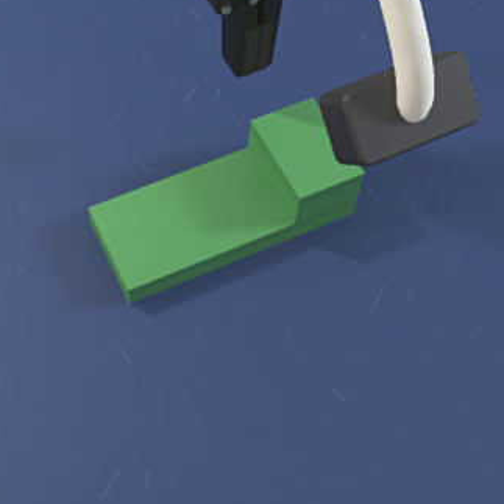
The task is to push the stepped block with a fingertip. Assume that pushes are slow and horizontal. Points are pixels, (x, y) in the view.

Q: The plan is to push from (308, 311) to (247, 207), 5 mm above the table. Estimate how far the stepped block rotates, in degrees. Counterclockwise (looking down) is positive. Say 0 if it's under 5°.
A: 0

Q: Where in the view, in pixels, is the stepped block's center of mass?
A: (247, 195)

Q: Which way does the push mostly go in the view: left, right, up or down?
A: up
